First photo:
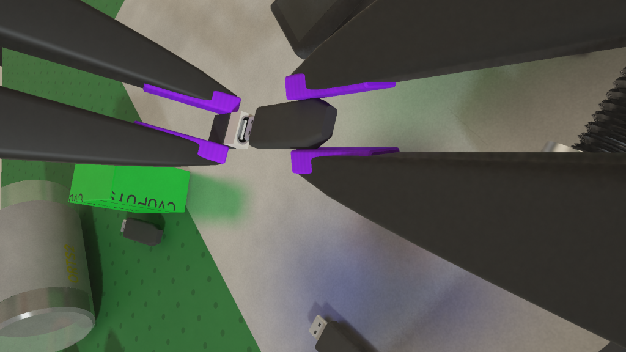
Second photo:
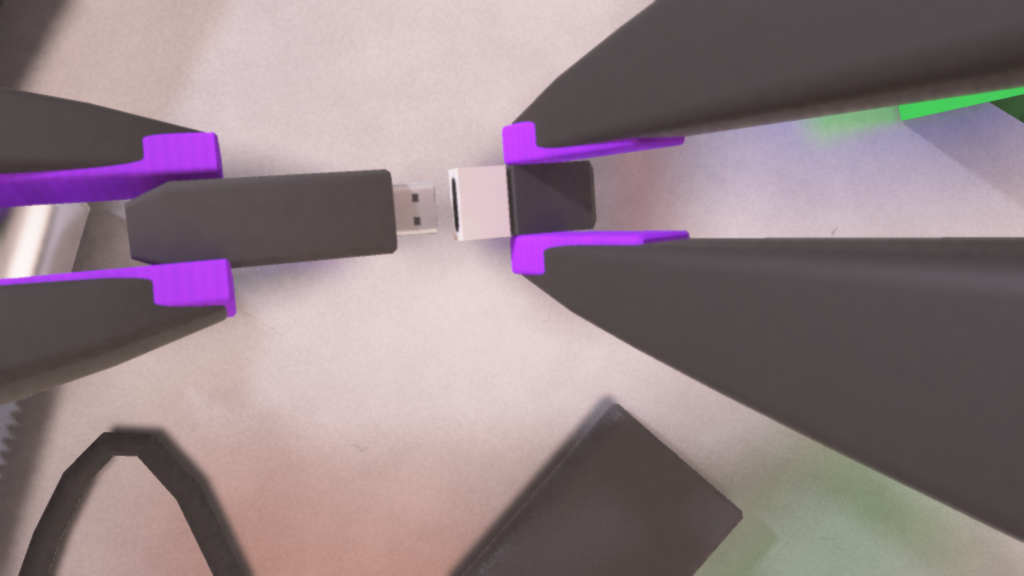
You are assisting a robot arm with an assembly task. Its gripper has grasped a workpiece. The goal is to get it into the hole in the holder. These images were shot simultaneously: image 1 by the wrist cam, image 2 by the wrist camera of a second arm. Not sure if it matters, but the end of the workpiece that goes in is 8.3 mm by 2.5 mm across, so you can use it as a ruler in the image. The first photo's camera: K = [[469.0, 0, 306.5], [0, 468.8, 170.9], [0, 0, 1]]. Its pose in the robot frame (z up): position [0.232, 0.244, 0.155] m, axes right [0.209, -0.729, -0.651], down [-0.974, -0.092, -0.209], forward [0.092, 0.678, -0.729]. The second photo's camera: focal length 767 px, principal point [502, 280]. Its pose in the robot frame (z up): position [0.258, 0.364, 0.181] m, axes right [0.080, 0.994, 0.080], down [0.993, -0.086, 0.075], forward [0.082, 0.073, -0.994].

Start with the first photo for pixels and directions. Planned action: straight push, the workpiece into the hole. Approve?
Yes. It's lined up and straight, so slide it straight in.
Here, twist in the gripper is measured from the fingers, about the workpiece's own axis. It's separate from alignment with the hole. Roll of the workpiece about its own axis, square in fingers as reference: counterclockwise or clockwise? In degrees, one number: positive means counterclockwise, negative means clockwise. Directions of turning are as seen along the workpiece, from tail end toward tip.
-21.0
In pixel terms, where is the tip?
[249, 128]
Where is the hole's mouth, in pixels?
[244, 129]
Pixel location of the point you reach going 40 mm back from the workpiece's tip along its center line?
[318, 123]
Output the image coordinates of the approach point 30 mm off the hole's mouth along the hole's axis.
[292, 126]
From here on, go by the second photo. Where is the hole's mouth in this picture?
[455, 204]
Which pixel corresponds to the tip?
[434, 208]
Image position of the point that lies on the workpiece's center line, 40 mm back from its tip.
[164, 228]
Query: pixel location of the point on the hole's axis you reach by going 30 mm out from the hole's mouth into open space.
[261, 219]
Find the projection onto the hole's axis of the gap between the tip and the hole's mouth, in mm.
3 mm
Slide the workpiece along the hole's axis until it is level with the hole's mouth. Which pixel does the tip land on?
[455, 206]
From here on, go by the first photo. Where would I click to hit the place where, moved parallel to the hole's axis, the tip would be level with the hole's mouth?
[244, 129]
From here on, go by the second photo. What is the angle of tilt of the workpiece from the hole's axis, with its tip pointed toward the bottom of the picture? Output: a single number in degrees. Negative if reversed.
0.0
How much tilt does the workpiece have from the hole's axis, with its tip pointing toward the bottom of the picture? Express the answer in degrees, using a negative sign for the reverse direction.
0.0
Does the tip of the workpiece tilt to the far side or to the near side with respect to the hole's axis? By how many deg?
far side, 0.4°
